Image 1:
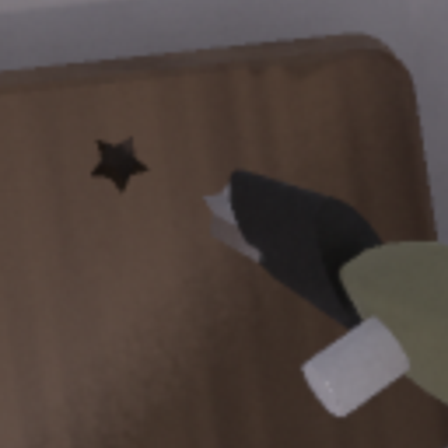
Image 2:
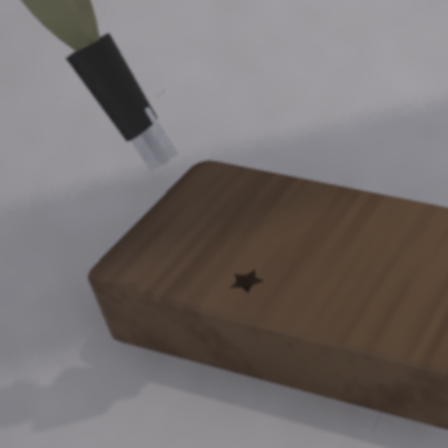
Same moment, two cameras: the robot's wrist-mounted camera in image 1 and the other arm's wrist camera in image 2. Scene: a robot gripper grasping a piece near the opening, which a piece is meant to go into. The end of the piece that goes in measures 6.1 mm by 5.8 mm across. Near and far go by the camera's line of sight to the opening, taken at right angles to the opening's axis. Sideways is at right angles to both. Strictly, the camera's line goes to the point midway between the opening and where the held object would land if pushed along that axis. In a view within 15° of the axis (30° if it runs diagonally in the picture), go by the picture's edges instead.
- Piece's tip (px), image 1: (228, 208)
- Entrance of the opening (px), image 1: (118, 163)
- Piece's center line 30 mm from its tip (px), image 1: (403, 298)
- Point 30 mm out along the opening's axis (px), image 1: (98, 219)
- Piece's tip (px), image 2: (163, 162)
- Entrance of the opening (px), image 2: (246, 281)
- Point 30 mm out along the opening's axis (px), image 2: (214, 160)
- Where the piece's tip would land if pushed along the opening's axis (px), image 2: (195, 266)
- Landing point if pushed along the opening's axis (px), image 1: (227, 159)
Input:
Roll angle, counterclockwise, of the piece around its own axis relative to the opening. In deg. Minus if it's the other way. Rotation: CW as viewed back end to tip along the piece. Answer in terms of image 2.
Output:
21
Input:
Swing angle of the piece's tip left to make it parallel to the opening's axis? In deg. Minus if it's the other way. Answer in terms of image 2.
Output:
16
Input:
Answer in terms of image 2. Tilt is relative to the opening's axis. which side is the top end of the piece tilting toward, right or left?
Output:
left
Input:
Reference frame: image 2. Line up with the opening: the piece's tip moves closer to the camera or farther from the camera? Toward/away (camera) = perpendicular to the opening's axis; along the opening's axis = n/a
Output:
Closer
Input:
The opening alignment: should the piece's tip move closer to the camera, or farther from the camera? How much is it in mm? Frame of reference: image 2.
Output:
Closer, 9 mm
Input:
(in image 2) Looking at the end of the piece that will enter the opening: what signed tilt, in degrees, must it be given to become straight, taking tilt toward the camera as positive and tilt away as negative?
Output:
-22°
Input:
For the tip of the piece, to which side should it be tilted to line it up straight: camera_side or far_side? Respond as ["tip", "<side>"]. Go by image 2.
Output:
["tip", "far_side"]
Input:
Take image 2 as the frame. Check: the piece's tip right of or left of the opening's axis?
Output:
Left
